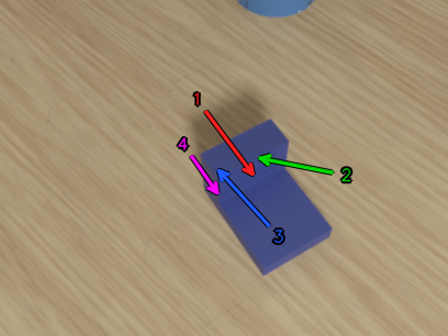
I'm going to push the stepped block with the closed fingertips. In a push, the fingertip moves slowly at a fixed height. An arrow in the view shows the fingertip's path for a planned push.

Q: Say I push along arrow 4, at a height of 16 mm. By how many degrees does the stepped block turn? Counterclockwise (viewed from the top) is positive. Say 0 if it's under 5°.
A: 23
